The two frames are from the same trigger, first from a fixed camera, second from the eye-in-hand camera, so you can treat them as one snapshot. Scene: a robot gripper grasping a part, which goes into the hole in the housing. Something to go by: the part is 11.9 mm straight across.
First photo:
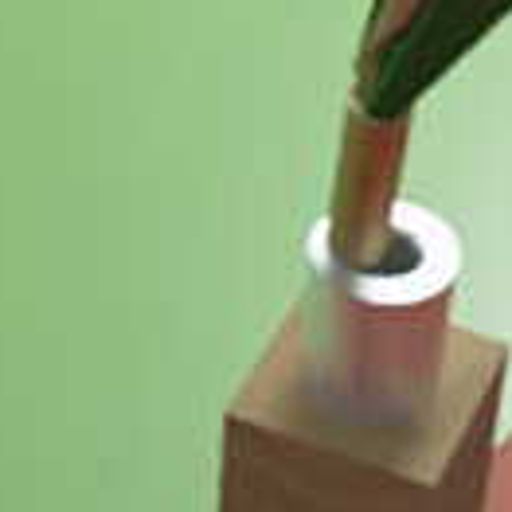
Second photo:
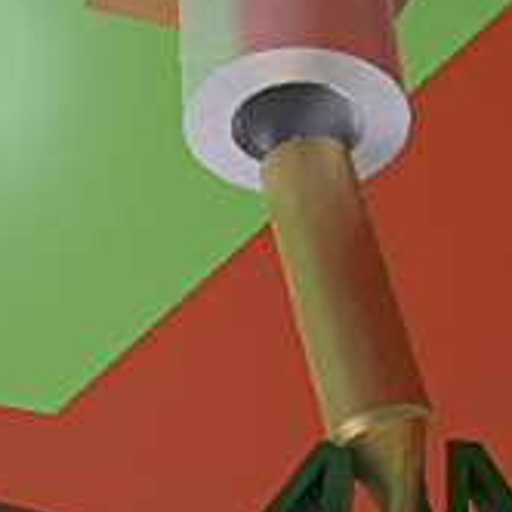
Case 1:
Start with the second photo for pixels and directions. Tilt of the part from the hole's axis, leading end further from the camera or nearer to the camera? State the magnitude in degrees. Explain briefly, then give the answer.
If it were straight, the part would be seen about 52° from end-on
It's seen about 51° from end-on
Its tail end leans 52 - 51 = 1° nearer to the camera, so its leading end points further from the camera
Final answer: further, 1°
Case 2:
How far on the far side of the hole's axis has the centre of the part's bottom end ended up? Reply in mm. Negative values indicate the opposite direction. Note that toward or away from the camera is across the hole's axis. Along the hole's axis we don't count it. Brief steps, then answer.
The second photo: leading end at (303, 161), hole at (298, 127)
The first photo: leading end at (355, 246), hole at (384, 250)
Let g be the gap along the axis, d the offset away from the second photo's camera, and s the offset to the right in the second photo
s ≈ 0.2 mm
In the second photo it looks 4.1 mm out along the axis: 0.77 g + 0.64 d = 4.1
In the first photo it looks -5.4 mm across the axis (right is positive): -0.99 d + 0.1 s = -5.4
Solving: g = 0.8 mm, d = 5.5 mm
Final answer: 5.5
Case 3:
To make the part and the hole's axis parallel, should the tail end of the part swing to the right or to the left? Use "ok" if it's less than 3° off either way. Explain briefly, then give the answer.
Leading end at (303, 161)
30 mm back along its center line: (362, 360)
If it were straight, that would be at (324, 370)
The difference has a component of 38.2 px to the right
At about 8.76 px/mm, that's 38.2 / 8.76 = 4.4 mm
Its tail end leans asin(4.4 / 30) = 8° that way, so its leading end points to the left
Final answer: left
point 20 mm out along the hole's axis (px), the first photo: (393, 167)
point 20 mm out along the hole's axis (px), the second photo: (312, 265)
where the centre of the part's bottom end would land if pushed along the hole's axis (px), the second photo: (303, 155)
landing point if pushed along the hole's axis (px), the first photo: (354, 249)
